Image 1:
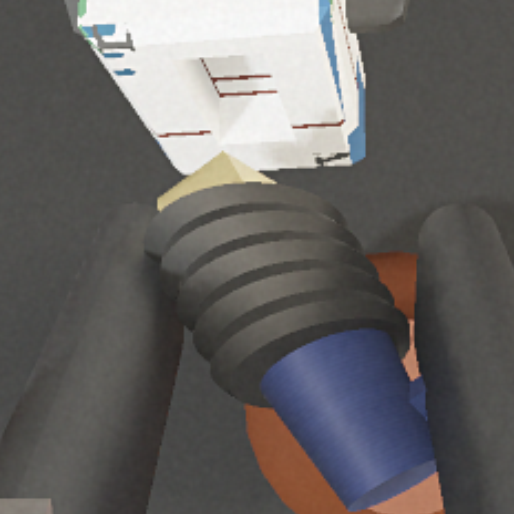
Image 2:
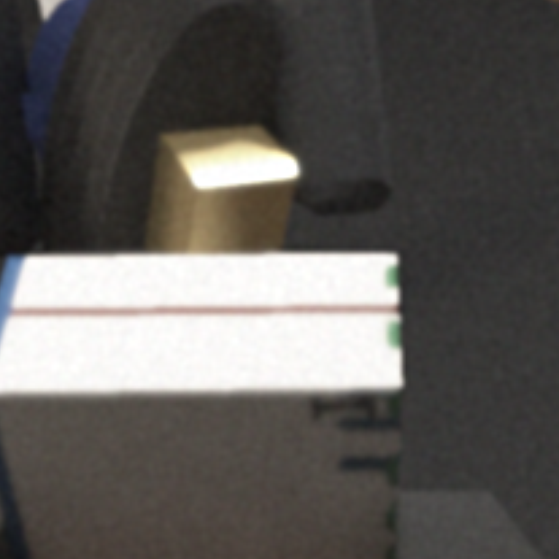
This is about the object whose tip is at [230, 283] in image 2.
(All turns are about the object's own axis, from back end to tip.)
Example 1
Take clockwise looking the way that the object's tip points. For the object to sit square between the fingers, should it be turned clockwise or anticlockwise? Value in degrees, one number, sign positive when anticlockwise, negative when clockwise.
-23
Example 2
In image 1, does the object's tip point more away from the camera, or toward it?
away
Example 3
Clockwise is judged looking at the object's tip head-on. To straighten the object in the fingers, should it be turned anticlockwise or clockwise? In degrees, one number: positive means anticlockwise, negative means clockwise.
23
